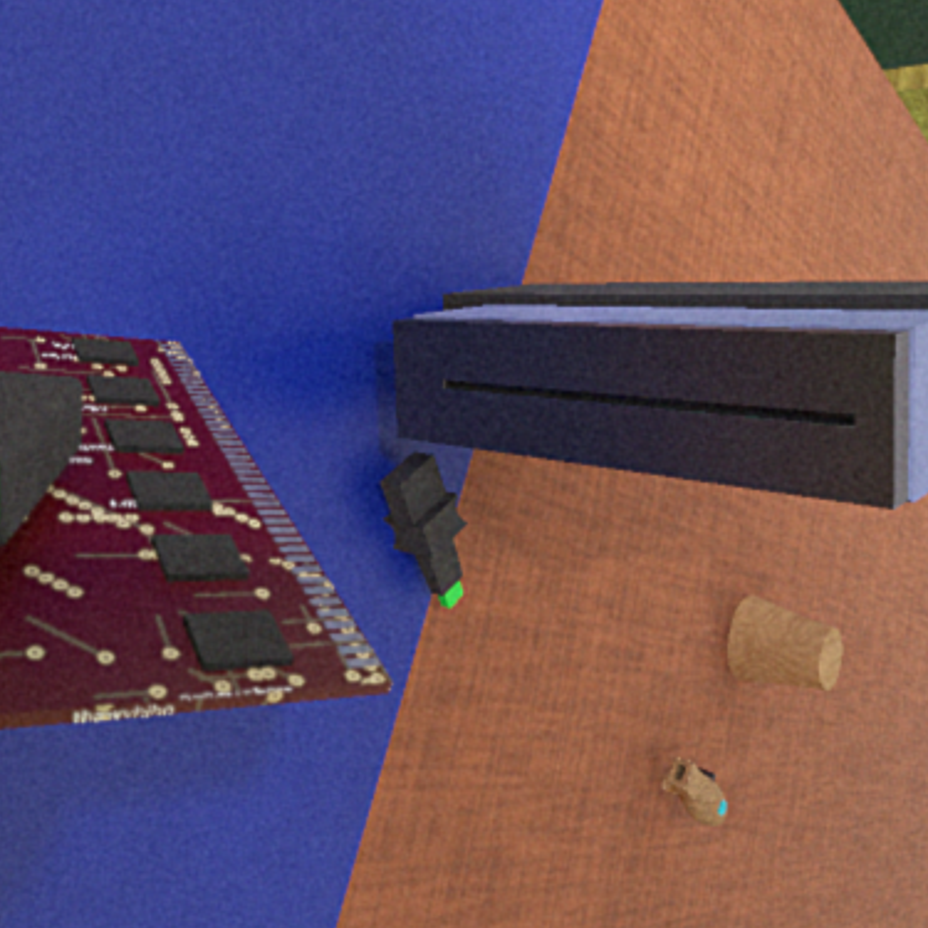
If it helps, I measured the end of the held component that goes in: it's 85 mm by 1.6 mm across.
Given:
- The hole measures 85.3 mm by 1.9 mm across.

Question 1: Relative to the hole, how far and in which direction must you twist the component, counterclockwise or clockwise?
Twist it 21° counterclockwise.

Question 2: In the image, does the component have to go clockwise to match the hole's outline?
No.

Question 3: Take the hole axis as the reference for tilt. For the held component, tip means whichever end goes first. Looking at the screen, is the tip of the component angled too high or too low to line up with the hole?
Too low

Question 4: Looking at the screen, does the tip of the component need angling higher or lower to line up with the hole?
Higher

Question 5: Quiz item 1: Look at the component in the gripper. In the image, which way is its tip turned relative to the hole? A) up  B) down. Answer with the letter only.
B

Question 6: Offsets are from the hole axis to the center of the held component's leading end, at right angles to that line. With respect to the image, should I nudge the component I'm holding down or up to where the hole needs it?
down

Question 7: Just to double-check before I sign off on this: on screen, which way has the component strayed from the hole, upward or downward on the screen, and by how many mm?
Upward, 3 mm

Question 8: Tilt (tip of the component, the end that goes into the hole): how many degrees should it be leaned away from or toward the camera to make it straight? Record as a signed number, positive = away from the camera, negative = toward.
14°

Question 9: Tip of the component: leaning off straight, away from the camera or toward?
Toward

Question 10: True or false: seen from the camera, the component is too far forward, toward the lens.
False

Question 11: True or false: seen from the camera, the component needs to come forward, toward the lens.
True
